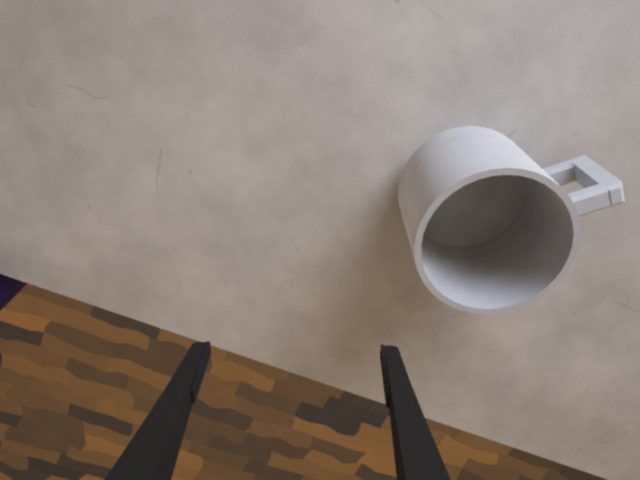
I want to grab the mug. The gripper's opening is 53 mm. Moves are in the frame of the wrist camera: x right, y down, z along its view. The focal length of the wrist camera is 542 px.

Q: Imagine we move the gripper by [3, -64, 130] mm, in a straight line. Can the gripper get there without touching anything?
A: Yes.

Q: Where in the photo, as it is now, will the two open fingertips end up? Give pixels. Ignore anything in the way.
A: [264, 185] and [359, 186]

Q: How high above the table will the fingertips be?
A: 45 mm

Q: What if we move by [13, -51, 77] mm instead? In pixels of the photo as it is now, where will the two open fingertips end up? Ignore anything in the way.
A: [273, 200] and [390, 202]

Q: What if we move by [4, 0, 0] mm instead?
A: [222, 347] and [391, 350]
